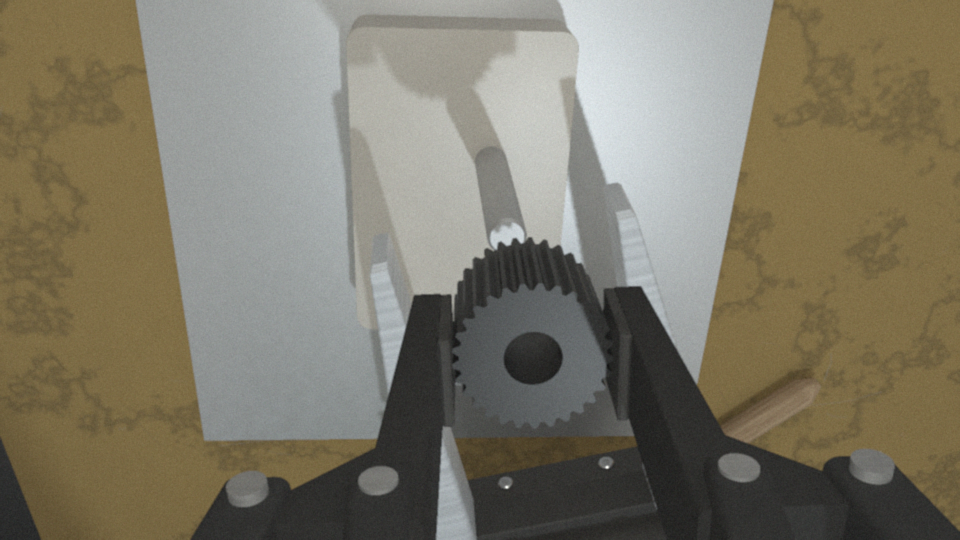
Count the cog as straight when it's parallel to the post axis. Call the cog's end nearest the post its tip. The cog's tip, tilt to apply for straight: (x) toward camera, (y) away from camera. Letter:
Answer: x
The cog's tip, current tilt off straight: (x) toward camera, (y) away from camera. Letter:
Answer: y
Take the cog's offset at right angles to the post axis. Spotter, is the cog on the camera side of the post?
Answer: Yes
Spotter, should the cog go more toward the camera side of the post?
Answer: No
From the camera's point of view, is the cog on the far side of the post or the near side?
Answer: The near side
